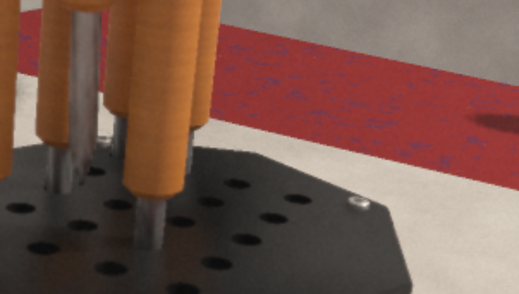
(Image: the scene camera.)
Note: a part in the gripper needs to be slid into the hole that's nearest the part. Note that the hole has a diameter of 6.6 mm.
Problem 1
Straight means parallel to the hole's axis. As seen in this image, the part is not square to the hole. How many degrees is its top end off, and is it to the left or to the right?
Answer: 2 degrees, to the left
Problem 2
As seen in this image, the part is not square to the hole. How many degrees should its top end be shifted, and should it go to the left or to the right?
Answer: 2 degrees, to the right
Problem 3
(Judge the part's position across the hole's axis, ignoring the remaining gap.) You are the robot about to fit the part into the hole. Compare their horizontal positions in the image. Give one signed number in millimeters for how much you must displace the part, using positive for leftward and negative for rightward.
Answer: -0.8 mm
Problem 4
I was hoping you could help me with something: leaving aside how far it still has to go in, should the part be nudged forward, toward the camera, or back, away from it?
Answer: back
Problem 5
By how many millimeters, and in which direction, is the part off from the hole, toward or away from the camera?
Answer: 4.8 mm toward the camera
